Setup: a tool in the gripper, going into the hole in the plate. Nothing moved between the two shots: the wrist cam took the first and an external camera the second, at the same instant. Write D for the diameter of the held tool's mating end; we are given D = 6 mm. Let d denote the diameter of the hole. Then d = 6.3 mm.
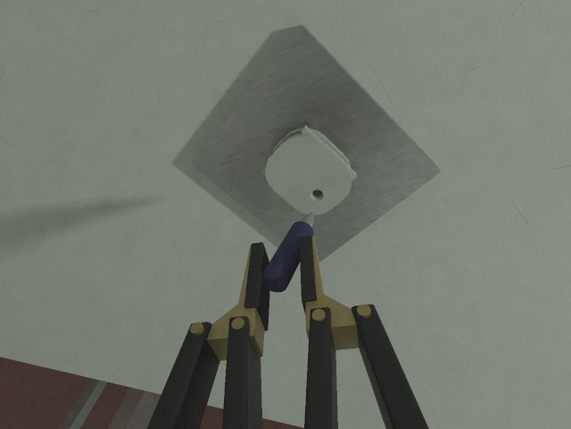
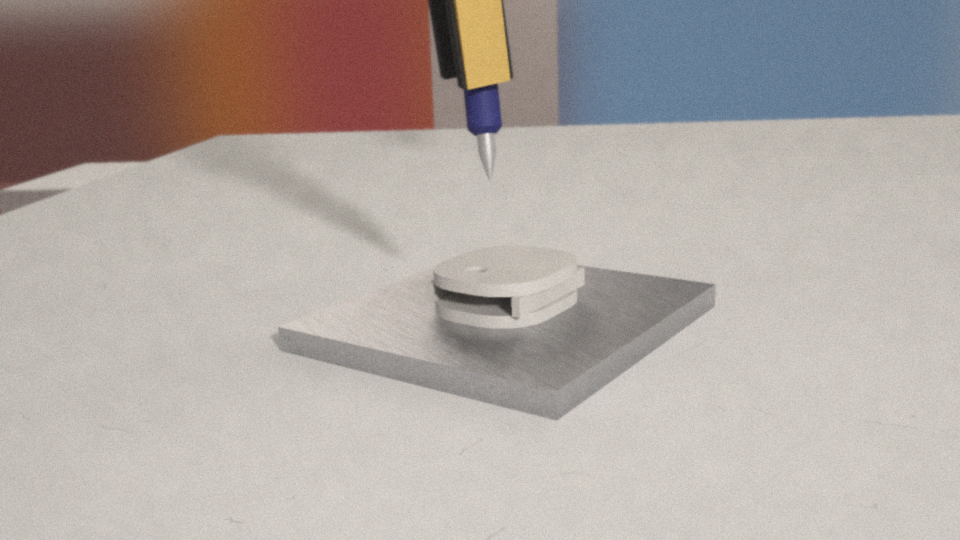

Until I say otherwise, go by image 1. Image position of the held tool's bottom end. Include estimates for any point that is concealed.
[312, 212]

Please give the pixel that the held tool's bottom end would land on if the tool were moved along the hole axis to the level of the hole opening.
[316, 186]

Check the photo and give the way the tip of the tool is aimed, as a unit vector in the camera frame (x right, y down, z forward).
[0.36, -0.53, 0.77]

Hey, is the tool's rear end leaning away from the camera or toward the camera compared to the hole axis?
away

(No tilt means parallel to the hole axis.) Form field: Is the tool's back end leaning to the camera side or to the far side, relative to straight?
The back end leans 3° to the far side.

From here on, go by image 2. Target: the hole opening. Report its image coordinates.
[476, 269]

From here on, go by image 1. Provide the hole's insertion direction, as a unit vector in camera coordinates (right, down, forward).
[0.13, -0.52, 0.84]

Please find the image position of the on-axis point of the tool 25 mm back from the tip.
[297, 240]

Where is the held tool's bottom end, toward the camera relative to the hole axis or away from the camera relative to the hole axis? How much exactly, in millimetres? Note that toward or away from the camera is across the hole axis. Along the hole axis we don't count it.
toward, 5.8 mm

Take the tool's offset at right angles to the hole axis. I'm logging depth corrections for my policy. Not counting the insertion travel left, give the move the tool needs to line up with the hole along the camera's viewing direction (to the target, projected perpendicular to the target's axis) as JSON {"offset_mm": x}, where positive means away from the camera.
{"offset_mm": 5.8}

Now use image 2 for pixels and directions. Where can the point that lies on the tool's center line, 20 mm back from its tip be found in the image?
[484, 119]

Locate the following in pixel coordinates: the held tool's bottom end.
[490, 180]

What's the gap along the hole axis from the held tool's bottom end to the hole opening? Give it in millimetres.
30.1 mm

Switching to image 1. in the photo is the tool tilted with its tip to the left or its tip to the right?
right

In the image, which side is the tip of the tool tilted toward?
Right

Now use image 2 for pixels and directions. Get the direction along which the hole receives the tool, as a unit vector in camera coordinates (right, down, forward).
[0.03, 0.96, 0.26]

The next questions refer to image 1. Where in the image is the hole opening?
[317, 195]

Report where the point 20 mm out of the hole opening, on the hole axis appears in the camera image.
[315, 212]

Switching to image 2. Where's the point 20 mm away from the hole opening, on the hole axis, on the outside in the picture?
[473, 211]

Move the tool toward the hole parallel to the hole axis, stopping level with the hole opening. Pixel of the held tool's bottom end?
[493, 267]

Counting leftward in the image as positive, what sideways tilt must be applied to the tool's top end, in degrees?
-4°

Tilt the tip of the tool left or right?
Left
